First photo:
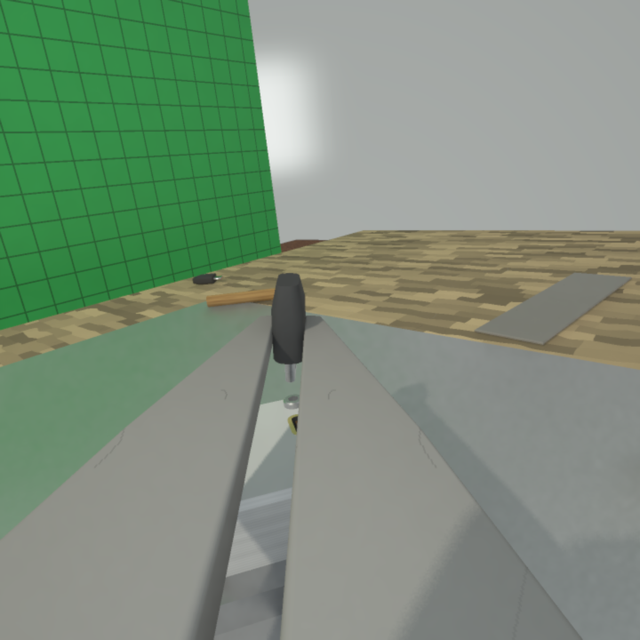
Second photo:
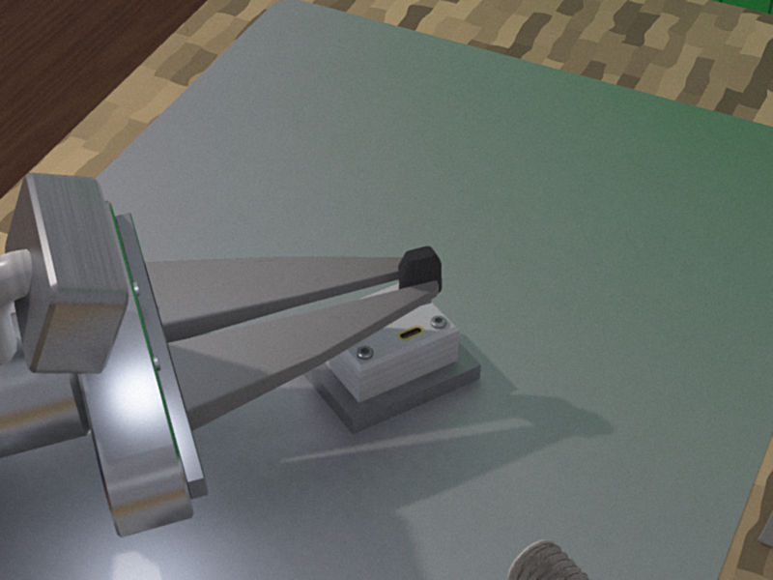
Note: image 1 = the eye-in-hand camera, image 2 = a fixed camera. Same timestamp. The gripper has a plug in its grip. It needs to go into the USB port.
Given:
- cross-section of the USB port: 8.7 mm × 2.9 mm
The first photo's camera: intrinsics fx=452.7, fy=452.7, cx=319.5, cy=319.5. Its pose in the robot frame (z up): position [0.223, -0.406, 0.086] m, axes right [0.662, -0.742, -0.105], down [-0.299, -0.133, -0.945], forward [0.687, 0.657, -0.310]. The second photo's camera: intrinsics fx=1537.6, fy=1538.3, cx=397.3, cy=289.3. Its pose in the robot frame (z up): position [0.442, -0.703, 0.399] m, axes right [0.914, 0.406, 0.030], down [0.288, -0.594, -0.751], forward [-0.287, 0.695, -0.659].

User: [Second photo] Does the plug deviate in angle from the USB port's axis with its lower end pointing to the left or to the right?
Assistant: right

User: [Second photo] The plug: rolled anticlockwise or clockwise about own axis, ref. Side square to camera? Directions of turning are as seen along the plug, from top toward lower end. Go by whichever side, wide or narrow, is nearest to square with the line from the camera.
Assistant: anticlockwise

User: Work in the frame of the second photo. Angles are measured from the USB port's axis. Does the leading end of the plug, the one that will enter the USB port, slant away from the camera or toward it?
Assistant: away

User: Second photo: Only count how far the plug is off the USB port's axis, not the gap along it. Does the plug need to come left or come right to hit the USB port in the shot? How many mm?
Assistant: Left, 3.1 mm

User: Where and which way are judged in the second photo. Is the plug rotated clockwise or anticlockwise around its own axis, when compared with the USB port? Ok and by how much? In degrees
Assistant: clockwise, 15 degrees

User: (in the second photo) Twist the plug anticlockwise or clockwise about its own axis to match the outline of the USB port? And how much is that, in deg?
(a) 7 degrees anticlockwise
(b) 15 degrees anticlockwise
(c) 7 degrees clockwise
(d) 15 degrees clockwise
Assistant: b

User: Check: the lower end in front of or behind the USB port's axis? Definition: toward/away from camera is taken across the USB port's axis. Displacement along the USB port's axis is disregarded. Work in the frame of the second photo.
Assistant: behind
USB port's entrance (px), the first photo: [298, 424]
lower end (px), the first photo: [290, 374]
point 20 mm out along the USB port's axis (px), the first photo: [289, 354]
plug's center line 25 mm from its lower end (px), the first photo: [288, 284]
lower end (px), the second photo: [420, 303]
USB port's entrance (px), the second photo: [410, 333]
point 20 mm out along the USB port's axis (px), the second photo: [412, 291]
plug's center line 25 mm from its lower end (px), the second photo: [419, 255]
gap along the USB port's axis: 12.7 mm
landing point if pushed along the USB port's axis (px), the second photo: [419, 329]
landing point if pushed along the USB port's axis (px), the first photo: [296, 417]

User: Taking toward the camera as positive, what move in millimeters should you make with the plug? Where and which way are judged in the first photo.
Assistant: 3.6 mm

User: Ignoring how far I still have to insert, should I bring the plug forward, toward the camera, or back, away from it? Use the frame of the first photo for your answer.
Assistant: I should bring it forward.
